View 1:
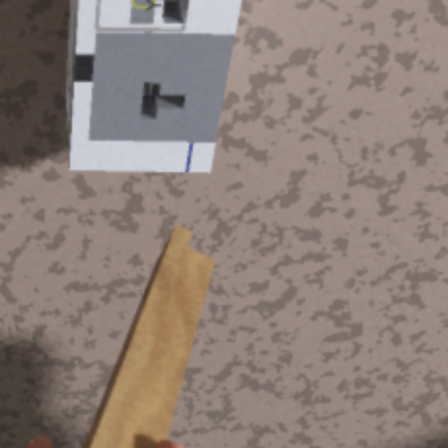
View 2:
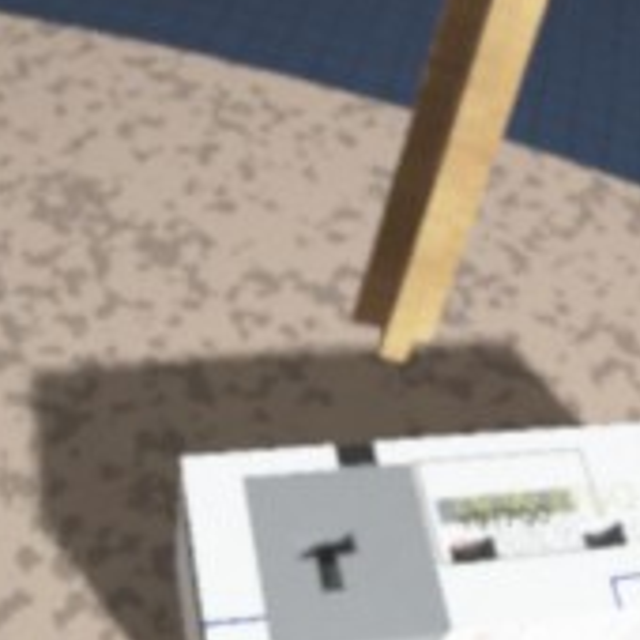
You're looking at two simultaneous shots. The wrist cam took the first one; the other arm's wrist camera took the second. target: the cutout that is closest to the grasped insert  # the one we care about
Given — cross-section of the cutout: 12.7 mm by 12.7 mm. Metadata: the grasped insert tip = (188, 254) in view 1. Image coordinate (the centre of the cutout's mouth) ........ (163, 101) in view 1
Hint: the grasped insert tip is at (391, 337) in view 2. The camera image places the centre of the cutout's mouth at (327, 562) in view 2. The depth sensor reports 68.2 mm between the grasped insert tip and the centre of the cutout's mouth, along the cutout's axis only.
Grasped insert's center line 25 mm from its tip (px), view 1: (169, 312)
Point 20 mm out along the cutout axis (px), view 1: (171, 138)
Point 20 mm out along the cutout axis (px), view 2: (344, 513)
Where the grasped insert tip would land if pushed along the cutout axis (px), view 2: (322, 553)
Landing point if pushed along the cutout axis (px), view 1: (156, 103)
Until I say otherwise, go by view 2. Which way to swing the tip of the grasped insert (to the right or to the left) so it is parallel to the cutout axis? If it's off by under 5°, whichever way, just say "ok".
ok
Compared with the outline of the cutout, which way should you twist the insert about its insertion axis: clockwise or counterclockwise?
Twist it counterclockwise.
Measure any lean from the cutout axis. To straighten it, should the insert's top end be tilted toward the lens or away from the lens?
Toward the lens, 21 degrees.
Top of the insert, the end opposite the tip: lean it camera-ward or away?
Camera-ward
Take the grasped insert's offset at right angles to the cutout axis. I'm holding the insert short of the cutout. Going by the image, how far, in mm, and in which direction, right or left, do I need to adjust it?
2 mm, right
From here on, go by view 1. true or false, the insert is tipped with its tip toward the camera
false
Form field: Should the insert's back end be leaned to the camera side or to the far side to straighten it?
The back end should be leaned 16° to the far side.
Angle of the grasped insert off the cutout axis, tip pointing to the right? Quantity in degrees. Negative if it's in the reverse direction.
14
